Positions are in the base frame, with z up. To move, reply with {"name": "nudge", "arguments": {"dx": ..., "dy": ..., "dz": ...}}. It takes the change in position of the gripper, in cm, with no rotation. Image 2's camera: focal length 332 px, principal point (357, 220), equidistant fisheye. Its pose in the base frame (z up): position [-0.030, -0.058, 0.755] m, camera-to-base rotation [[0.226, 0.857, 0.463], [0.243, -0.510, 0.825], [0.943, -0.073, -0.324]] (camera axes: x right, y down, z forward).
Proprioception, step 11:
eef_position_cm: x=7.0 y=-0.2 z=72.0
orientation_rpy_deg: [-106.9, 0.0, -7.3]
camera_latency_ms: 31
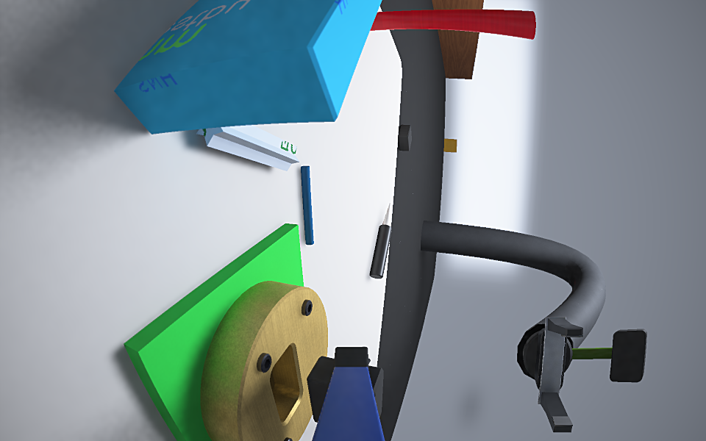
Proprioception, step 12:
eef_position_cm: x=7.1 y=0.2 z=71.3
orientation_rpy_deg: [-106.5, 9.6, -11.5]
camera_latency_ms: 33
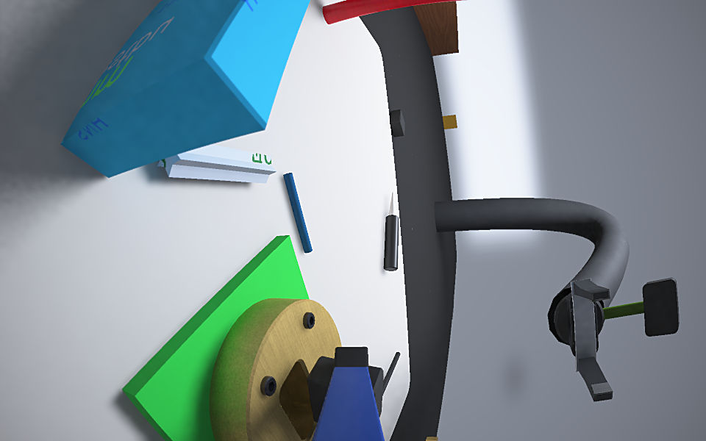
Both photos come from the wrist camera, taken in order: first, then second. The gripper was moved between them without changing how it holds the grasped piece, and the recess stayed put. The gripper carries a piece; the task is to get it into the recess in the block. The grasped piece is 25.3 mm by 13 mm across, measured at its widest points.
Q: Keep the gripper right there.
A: {"name": "nudge", "arguments": {"dx": 0.0, "dy": 0.0, "dz": 0.0}}
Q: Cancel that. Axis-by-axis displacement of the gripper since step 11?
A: x=0.1 y=0.4 z=-0.7
